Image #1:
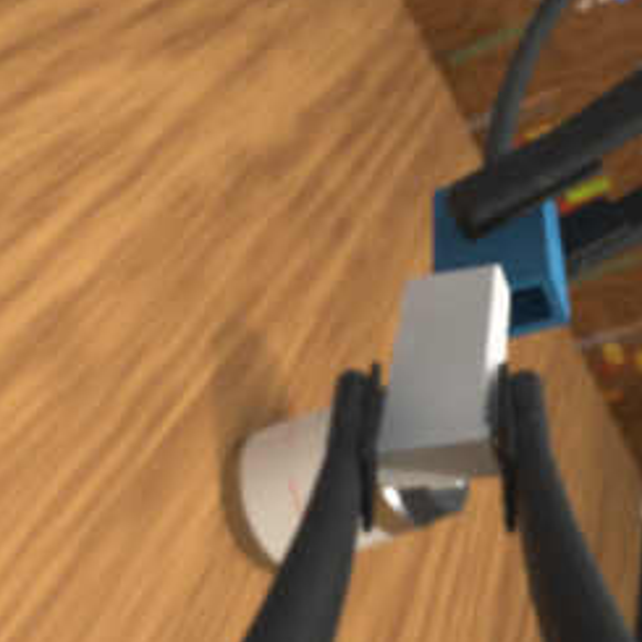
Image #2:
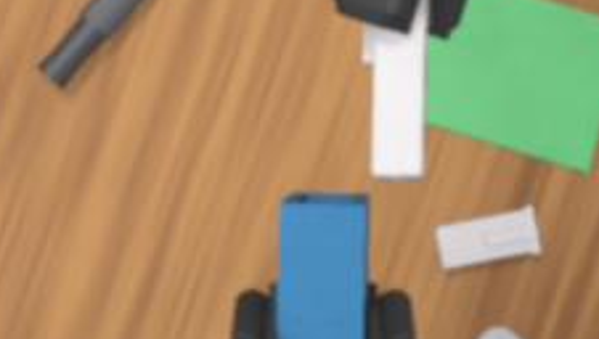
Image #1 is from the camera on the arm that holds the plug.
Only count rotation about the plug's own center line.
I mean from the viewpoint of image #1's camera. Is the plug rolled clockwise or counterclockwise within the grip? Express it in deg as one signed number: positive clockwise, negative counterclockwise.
-17

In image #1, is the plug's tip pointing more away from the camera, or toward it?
Away

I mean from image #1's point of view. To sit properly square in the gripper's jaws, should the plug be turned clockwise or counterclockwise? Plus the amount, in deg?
17° clockwise
